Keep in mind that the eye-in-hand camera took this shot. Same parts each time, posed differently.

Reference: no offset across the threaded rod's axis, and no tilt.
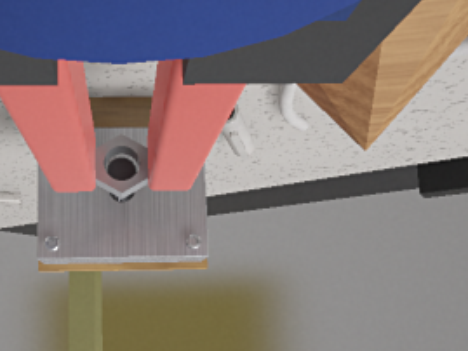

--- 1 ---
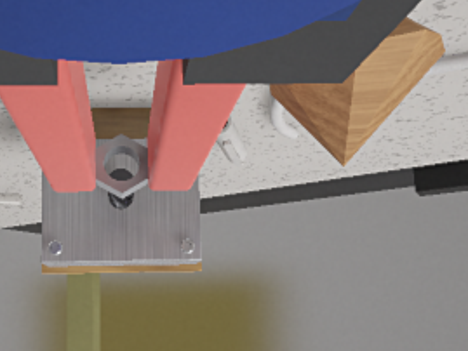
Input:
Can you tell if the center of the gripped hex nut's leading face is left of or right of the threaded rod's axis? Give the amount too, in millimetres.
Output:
0.3 mm right
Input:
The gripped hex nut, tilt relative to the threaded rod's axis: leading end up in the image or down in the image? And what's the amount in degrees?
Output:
0 degrees
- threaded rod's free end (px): x=120, y=181
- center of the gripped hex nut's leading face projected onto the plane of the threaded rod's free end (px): x=121, y=180
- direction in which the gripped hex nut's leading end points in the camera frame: [-0.03, 0.13, 0.99]
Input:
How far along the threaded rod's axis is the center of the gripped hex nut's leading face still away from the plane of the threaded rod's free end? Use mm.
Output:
Unclear from nearly end-on: about 4 to 23 mm. A look from the side would settle it.
